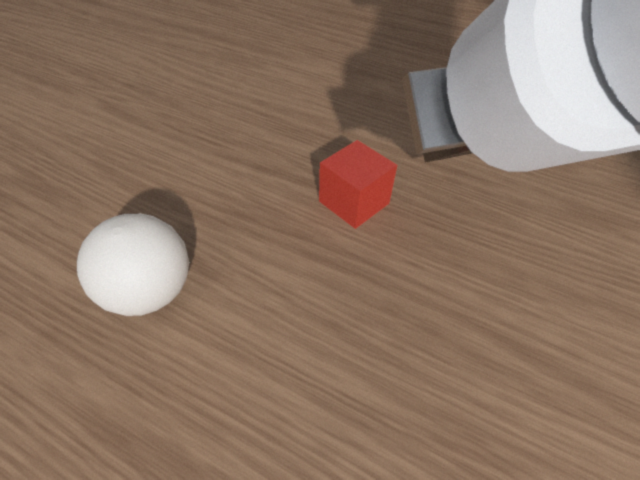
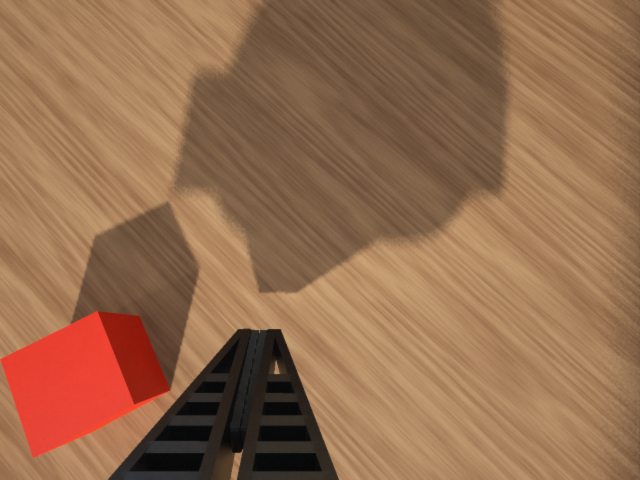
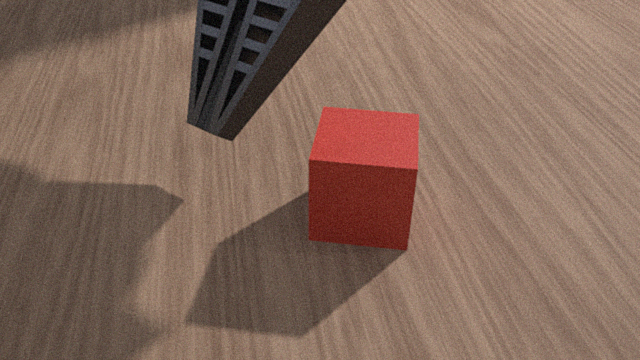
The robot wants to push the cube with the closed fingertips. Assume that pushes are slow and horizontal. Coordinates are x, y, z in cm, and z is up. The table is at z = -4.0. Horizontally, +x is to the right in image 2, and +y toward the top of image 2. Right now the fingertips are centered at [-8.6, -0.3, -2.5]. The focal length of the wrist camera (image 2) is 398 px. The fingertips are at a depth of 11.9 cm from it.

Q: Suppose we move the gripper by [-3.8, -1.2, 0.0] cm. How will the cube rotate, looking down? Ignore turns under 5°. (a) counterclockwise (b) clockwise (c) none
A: b

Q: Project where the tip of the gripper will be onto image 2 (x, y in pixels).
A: [128, 380]
